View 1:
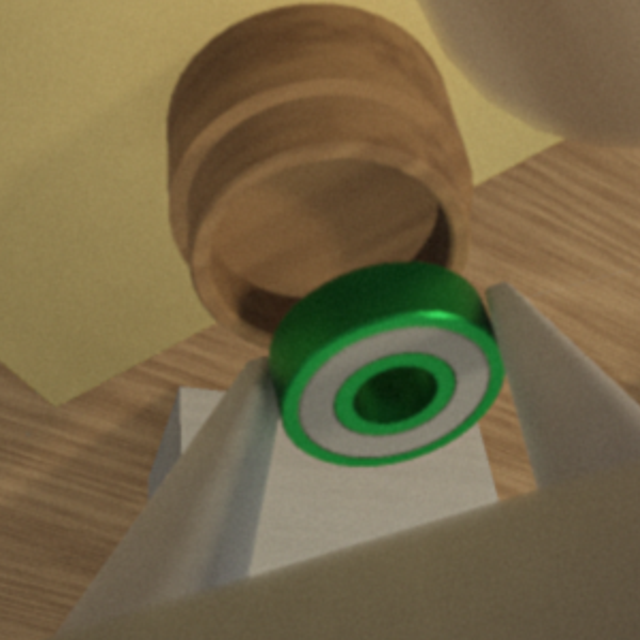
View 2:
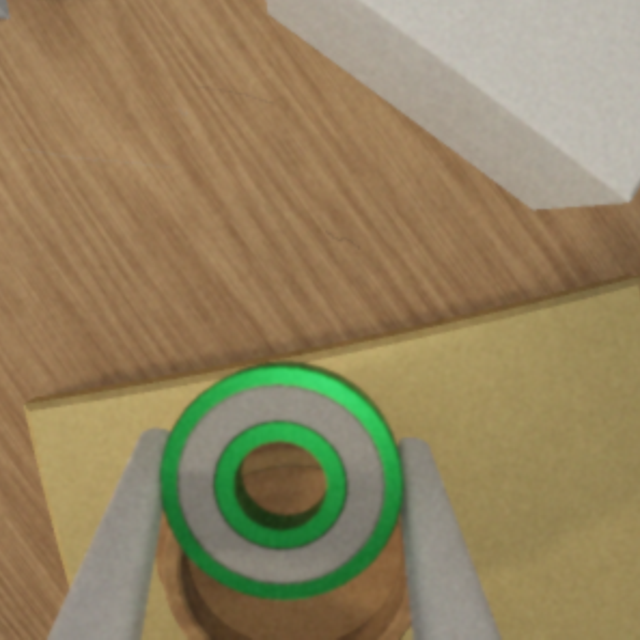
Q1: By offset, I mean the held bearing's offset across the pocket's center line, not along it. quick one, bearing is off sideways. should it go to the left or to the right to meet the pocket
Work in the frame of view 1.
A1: to the left
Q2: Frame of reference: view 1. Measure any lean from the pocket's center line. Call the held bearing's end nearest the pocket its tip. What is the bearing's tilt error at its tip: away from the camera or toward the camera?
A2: The tip is off by 4° toward the camera.
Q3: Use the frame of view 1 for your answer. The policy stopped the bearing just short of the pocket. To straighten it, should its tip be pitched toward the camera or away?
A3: Its tip should be pitched away from the camera.
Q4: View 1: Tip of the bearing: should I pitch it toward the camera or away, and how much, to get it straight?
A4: Away, 4°
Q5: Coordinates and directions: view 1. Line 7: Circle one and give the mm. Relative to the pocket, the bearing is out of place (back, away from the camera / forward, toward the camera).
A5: Back, away from the camera, 12.3 mm
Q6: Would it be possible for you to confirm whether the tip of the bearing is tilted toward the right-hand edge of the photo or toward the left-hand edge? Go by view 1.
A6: It is tilted toward the left-hand edge.
